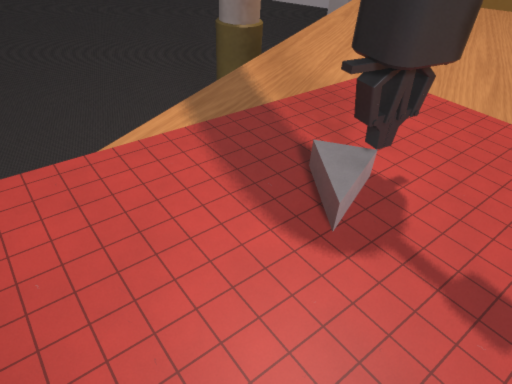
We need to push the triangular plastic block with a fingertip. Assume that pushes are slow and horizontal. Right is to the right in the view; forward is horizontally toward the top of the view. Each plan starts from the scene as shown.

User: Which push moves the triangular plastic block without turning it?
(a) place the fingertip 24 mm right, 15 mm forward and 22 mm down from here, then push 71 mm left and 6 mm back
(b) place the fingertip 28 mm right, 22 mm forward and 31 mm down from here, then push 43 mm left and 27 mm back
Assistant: (b)
